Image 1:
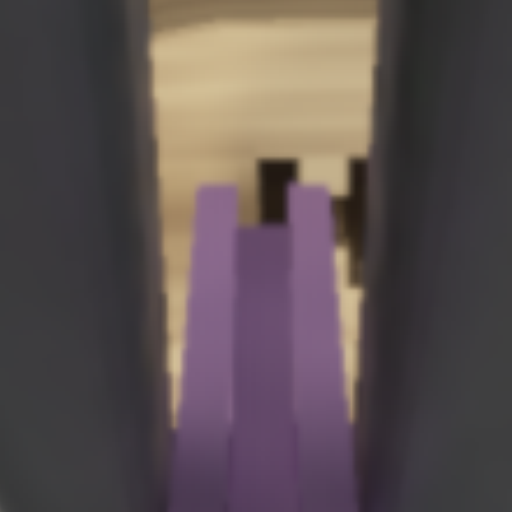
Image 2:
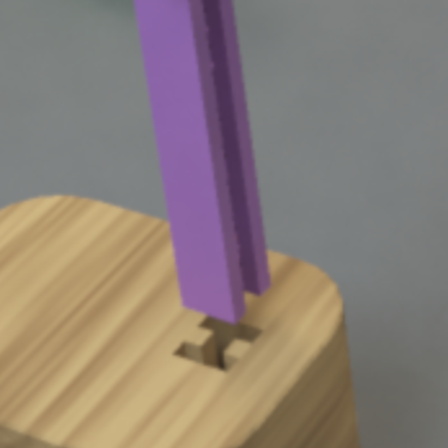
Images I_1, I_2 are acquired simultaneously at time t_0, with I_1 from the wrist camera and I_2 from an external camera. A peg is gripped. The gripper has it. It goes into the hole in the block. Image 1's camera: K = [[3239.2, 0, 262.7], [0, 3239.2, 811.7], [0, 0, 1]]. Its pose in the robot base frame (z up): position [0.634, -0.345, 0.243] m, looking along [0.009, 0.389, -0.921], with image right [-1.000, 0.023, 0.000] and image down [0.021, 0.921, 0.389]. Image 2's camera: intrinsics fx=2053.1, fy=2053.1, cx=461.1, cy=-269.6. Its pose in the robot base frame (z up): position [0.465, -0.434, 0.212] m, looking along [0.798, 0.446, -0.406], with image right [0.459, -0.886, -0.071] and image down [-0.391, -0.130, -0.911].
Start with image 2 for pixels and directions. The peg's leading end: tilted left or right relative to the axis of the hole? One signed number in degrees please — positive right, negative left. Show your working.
Leading end at [227, 298]
30 mm back along its center line: [199, 105]
If it were straight, that would be at [199, 105]
The difference has a component of 0.0 px right
At about 8.16 px/mm, that's 0.0 / 8.16 = 0.0 mm
Its tail end leans asin(0.0 / 30) = 0° that way
=> 0
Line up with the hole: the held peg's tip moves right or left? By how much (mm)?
left, 2.0 mm
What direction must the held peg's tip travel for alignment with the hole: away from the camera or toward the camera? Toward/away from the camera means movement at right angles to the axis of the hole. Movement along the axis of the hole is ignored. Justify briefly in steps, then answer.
Image 2: leading end at [227, 298], hole at [218, 342]
Image 1: leading end at [263, 248], hole at [324, 223]
Let g be the gap along the axis, d the offset away from image 2's camera, and s the offset to the right in image 2
s ≈ 2.0 mm
In image 2 it looks 5.2 mm out along the axis: 0.77 g + 0.64 d = 5.2
In image 1 it looks -4.0 mm across the axis (right is positive): -0.82 d - 0.58 s = -4.0
Solving: g = 3.9 mm, d = 3.5 mm
=> toward
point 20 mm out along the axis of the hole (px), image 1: [330, 298]
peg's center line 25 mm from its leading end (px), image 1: [263, 349]
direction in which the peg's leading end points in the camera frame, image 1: [0.00, -0.39, 0.92]
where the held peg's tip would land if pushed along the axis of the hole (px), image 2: [230, 321]
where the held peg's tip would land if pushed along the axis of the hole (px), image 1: [263, 234]
